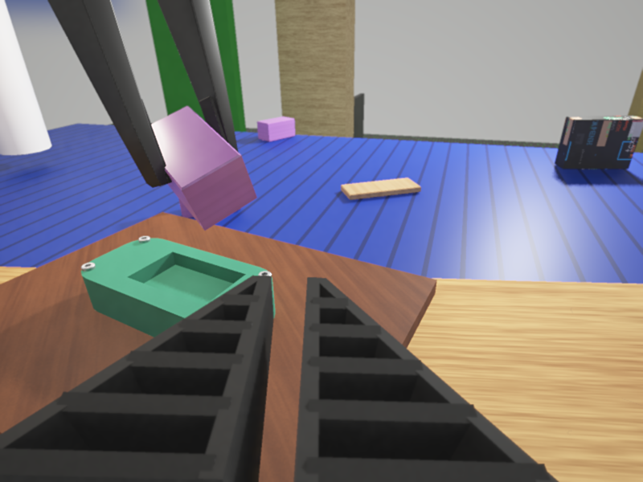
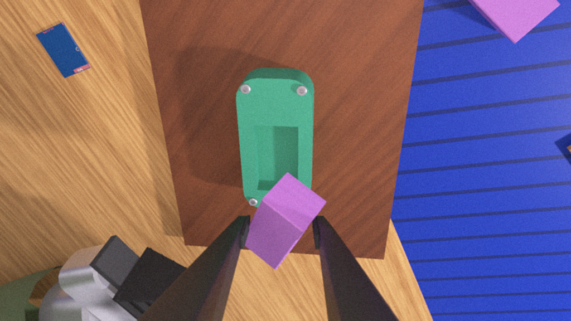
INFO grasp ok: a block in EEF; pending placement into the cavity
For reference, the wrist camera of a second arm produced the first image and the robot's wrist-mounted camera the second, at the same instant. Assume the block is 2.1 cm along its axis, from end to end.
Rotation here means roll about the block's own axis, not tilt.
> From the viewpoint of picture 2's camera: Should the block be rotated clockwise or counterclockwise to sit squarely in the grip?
Counterclockwise
